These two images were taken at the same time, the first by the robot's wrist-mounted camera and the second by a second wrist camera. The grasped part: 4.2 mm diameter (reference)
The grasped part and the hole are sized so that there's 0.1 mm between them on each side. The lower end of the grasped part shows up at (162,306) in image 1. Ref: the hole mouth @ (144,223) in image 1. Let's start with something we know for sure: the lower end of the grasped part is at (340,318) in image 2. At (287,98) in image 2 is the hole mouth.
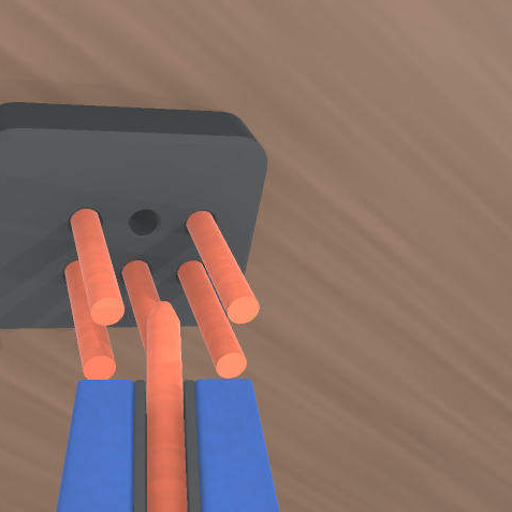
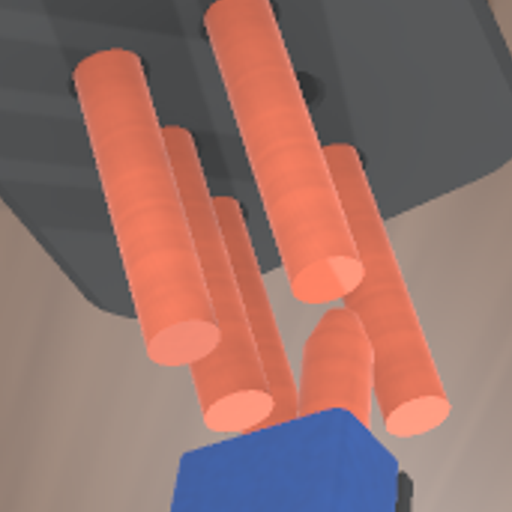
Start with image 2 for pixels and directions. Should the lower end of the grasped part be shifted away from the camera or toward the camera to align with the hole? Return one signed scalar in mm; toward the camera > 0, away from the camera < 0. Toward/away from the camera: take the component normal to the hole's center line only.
-0.9

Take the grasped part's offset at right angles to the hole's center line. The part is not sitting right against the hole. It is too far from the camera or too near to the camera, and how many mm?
Too near to the camera, by 0.9 mm.

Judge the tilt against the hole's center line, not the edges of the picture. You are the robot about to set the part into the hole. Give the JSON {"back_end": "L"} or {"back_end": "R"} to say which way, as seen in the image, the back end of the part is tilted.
{"back_end": "L"}

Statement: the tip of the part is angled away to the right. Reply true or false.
true

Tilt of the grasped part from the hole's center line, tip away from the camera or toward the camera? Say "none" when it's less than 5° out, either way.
Away

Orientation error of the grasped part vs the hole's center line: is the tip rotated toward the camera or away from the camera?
Away
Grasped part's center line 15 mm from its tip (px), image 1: (165,415)
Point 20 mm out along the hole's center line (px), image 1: (175,308)
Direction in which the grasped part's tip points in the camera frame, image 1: [0.02, -0.63, 0.78]
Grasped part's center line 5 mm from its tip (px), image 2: (335,386)
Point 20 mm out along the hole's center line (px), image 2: (372,344)
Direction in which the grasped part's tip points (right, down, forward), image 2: [0.01, -0.71, 0.70]
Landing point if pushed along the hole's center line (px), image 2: (265,96)
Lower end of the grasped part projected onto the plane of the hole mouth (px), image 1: (136,230)
